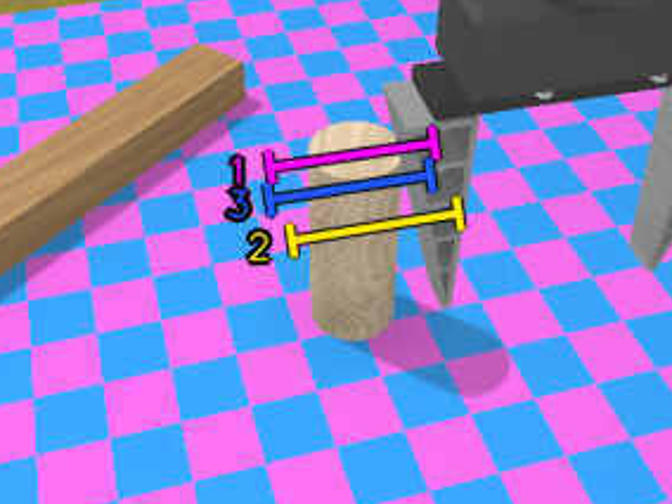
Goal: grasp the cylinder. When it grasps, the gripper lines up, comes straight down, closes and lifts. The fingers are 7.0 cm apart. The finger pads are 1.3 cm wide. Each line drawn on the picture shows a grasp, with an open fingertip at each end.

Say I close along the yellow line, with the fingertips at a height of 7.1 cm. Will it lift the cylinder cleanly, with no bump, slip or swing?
No
